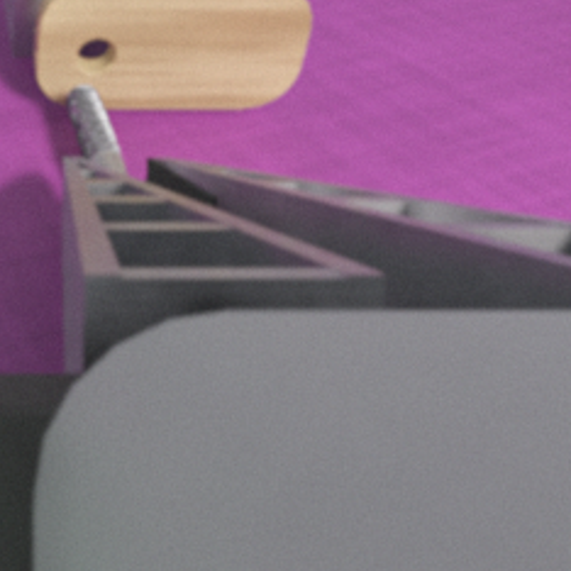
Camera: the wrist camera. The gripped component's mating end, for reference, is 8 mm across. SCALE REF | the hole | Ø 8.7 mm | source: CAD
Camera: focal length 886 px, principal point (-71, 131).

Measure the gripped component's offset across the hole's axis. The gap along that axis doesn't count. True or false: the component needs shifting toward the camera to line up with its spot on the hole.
True

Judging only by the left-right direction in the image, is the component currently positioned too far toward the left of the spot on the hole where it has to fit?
Yes
